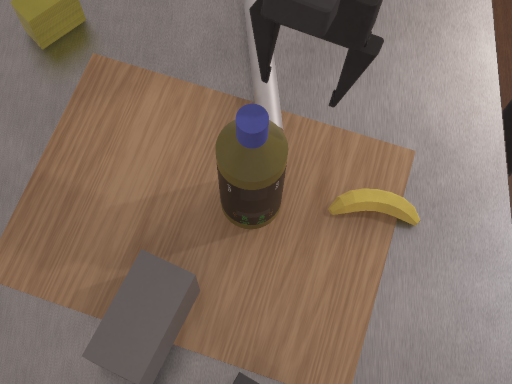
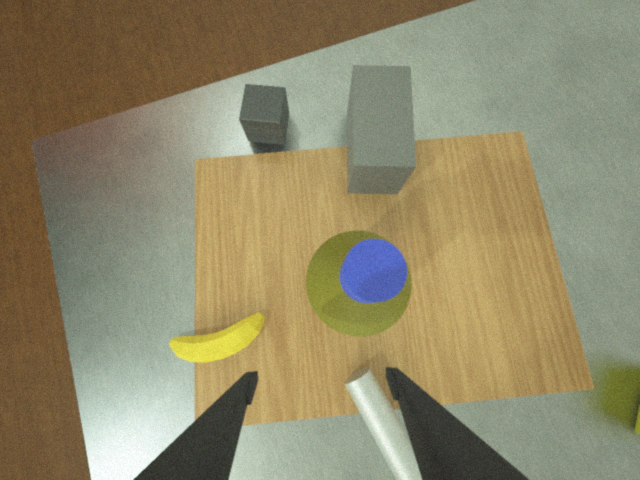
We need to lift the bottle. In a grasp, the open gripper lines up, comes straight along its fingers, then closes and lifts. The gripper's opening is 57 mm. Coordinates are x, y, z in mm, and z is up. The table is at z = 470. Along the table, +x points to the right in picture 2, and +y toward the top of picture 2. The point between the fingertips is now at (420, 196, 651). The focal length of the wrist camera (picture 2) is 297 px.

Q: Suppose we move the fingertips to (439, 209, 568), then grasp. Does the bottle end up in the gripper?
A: No

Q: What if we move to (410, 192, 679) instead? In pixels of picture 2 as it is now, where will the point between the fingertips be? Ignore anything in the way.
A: (293, 399)

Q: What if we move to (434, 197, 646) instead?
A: (350, 367)

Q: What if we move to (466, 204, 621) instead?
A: (403, 345)

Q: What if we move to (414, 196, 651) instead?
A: (306, 373)
